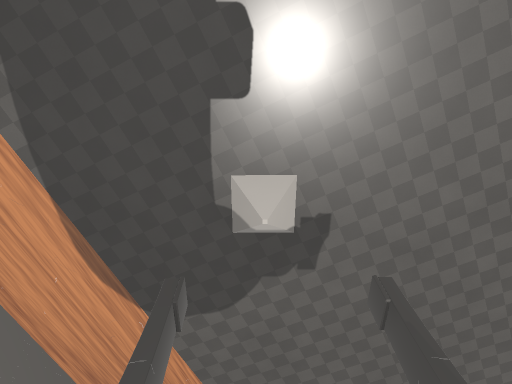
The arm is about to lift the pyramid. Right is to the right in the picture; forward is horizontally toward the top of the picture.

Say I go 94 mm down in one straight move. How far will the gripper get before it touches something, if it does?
About 82 mm
